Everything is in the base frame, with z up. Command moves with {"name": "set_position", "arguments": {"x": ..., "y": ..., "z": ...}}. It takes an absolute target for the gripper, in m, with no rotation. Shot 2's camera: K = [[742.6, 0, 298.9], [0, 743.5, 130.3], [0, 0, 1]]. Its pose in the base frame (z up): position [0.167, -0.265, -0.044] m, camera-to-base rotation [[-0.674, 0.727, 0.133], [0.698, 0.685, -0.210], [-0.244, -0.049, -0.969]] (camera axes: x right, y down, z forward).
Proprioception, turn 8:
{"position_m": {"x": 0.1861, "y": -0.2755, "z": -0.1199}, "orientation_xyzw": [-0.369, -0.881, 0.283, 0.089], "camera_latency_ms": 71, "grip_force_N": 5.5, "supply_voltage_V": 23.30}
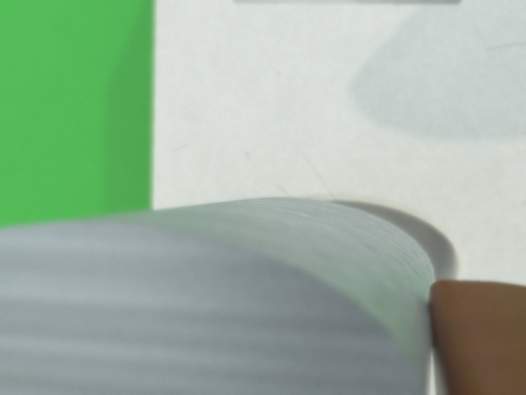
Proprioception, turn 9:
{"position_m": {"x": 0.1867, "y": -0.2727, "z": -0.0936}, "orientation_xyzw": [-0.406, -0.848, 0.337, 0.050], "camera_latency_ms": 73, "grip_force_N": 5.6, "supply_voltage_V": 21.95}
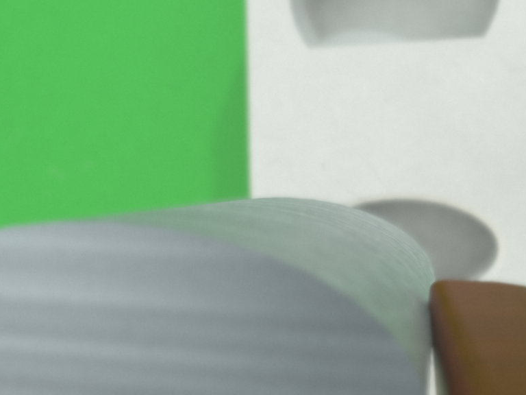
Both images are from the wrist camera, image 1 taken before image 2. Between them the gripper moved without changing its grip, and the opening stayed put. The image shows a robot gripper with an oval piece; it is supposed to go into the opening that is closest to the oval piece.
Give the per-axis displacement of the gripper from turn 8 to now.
{"x": 0.0006, "y": 0.0028, "z": 0.0263}
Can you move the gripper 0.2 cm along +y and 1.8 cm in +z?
{"name": "set_position", "arguments": {"x": 0.1867, "y": -0.2707, "z": -0.0756}}
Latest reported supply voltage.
21.95 V
